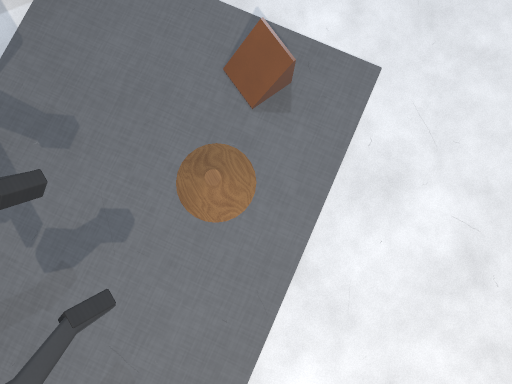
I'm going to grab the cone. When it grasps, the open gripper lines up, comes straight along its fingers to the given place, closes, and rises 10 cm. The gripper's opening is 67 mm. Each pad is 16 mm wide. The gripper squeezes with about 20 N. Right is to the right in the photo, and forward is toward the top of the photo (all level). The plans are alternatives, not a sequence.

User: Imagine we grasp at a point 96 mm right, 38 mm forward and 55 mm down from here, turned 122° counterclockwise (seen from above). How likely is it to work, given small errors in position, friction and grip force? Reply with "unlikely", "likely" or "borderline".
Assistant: unlikely

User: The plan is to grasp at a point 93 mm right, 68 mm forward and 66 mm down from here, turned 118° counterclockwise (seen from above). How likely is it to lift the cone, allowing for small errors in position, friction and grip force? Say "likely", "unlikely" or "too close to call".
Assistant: unlikely
